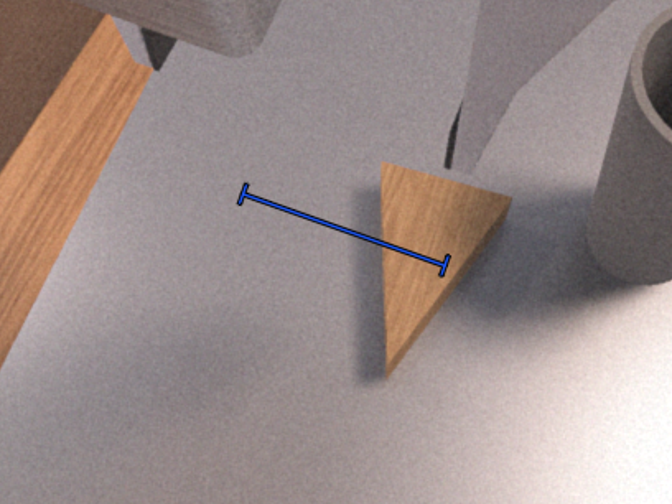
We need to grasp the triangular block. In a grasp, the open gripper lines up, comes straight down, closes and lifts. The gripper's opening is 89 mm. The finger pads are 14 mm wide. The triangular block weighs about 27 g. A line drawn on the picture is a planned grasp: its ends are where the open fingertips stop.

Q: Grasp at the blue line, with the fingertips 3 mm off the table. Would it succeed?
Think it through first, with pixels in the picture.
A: Open fingertips: (242, 194) and (444, 265)
Way in: a finger hits the triangular block at (447, 263).
Answer: No
